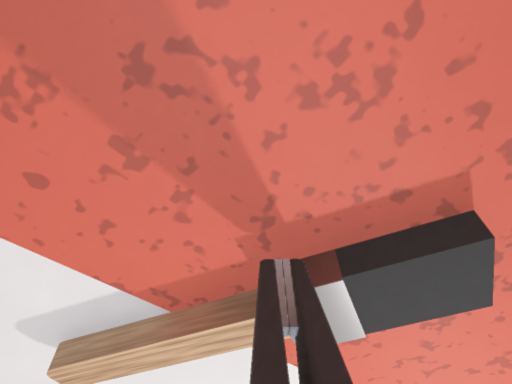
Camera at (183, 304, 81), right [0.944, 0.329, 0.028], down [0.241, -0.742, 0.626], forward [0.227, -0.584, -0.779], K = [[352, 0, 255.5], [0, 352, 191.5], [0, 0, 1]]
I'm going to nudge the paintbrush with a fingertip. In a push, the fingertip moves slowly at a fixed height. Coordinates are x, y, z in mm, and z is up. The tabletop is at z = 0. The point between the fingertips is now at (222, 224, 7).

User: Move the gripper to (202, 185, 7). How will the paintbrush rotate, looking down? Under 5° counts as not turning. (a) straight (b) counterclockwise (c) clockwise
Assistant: a

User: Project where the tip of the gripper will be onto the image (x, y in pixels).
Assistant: (193, 317)

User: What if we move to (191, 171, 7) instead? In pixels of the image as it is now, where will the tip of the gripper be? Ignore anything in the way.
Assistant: (158, 331)
